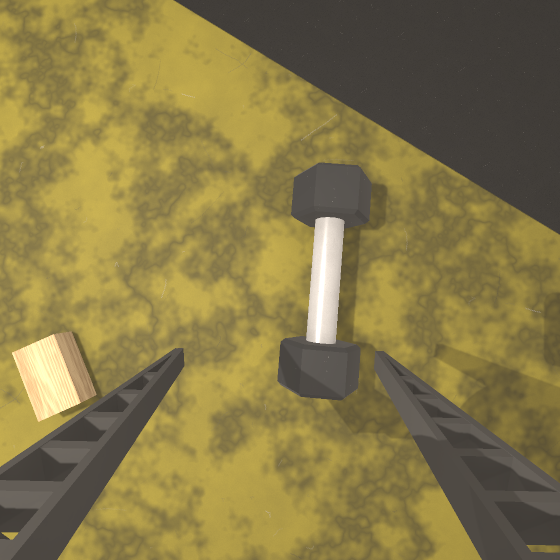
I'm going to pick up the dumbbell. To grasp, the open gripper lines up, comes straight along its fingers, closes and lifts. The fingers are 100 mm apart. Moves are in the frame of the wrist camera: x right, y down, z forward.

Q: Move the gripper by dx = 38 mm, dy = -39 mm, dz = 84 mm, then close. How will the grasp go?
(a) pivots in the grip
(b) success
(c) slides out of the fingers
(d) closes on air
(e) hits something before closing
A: c

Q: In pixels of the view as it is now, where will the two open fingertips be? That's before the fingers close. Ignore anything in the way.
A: (264, 282) and (389, 283)

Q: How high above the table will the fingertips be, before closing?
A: 37 mm

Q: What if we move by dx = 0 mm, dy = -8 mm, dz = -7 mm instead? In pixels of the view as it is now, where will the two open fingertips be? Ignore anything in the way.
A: (179, 345) and (378, 347)

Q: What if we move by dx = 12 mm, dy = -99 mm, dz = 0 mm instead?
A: (207, 170) and (398, 170)
